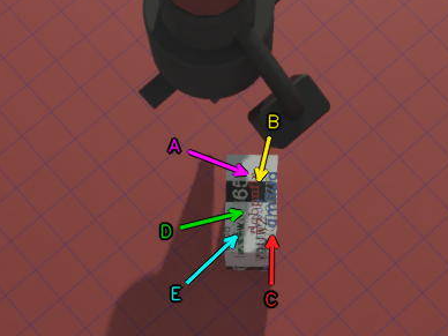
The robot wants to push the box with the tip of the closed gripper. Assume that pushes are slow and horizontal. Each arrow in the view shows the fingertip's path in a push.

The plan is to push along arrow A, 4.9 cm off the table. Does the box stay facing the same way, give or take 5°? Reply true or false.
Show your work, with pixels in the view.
The push goes from (189, 152) to (245, 173).
In the view, it goes mostly right.
The center of mass is at (251, 214).
The push's line passes above the center of mass.
Pushing right, above the center of mass, turns it clockwise.
Answer: false
